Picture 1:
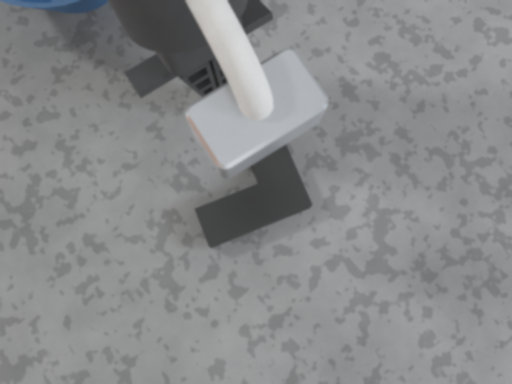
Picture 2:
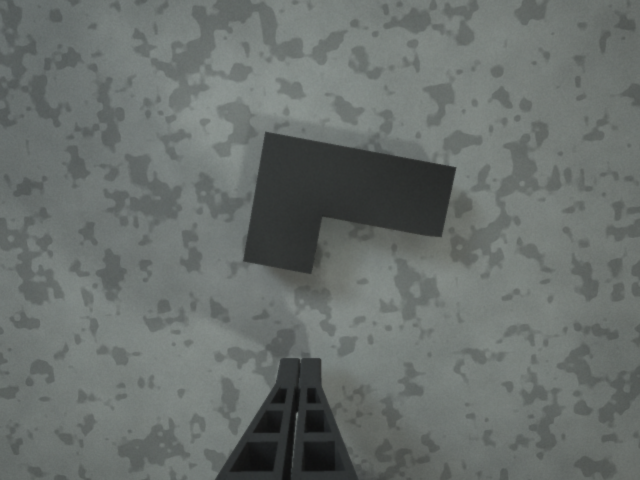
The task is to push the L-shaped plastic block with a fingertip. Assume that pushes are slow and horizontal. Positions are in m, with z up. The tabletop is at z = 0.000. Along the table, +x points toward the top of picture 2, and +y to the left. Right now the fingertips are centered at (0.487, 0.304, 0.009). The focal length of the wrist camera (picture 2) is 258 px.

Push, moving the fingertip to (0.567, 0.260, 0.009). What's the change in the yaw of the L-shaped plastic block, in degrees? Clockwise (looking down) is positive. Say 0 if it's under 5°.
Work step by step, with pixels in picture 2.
The push goes from (301, 369) to (409, 178).
In picture 2, it goes mostly up.
The center of mass is at (335, 199).
The push's line passes right of the center of mass.
Pushing up, right of the center of mass, turns it counterclockwise.
Answer: -35

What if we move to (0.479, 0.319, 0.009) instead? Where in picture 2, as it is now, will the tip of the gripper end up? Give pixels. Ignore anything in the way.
(267, 388)

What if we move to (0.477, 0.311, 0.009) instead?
(284, 392)

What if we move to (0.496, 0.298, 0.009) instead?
(315, 350)

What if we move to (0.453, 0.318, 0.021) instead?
(262, 471)

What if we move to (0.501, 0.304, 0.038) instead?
(293, 378)
